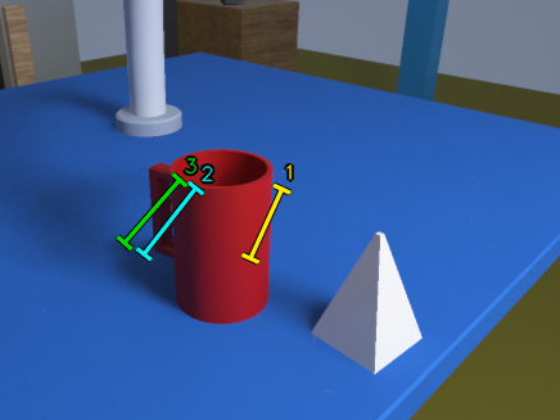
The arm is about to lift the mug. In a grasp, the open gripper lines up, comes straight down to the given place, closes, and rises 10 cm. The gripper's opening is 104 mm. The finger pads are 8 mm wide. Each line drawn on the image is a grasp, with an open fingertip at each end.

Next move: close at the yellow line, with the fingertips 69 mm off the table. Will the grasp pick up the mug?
No
